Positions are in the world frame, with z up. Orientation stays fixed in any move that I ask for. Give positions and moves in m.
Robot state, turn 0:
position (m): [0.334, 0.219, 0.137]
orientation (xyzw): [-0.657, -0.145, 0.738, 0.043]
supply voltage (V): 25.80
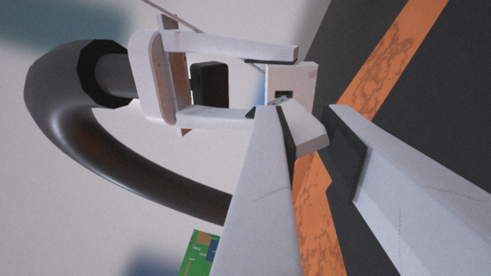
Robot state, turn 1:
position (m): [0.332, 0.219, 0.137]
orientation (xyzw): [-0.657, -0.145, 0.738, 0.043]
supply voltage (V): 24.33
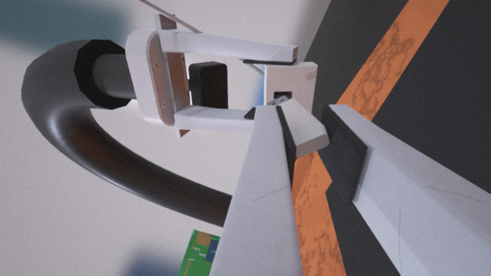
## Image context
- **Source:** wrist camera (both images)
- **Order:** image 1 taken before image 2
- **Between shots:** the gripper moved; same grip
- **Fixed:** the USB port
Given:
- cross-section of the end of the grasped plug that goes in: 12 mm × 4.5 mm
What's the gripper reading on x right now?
0.332 m
